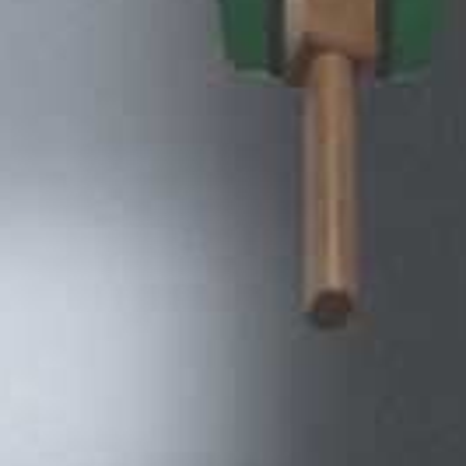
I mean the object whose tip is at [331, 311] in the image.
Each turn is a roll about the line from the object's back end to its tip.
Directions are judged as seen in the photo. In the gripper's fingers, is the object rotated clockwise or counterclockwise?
Clockwise

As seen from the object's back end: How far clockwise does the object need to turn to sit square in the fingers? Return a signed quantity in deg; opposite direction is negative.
+20
